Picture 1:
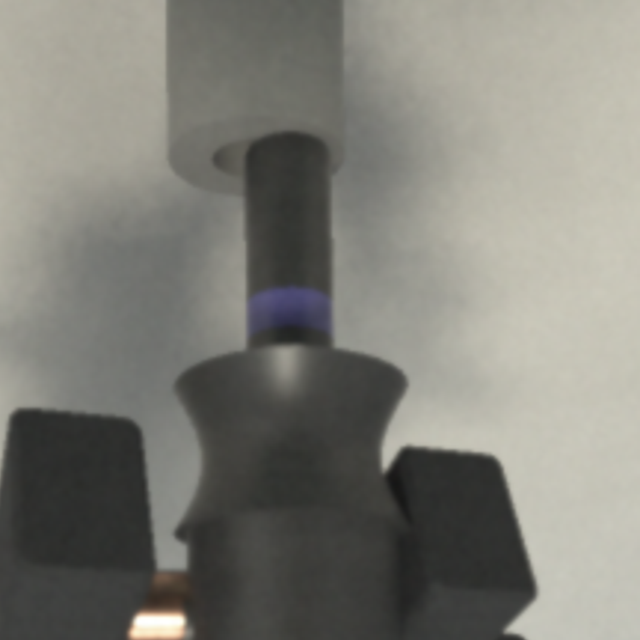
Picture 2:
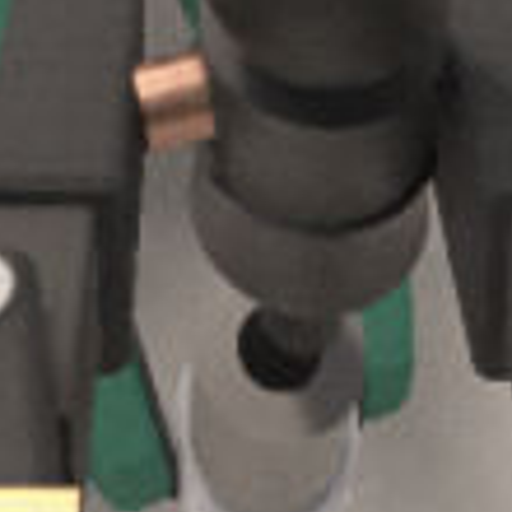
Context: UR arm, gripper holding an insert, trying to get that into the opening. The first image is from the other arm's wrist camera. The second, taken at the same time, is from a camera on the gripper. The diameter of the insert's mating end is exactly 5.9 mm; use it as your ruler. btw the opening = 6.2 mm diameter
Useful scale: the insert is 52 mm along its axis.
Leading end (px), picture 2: x=300, y=314
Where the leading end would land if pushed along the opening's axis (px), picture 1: x=287, y=149
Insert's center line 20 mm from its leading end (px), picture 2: x=311, y=165
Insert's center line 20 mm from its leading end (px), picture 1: x=291, y=442
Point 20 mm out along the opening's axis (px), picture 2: x=301, y=229
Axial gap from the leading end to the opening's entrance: 0.000 m
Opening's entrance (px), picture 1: x=256, y=159
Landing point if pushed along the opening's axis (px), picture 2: x=300, y=316
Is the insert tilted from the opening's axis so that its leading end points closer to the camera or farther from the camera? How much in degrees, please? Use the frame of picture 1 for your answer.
5.7° farther
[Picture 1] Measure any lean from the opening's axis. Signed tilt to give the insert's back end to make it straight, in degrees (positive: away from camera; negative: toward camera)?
+5.7°
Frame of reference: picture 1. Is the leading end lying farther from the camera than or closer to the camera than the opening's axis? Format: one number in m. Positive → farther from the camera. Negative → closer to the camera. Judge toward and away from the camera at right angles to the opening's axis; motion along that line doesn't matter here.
-0.001
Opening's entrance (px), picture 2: x=279, y=346
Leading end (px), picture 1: x=287, y=155
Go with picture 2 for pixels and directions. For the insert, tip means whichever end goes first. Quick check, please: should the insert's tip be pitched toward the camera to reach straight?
No
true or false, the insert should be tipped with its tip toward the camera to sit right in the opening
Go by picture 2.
false
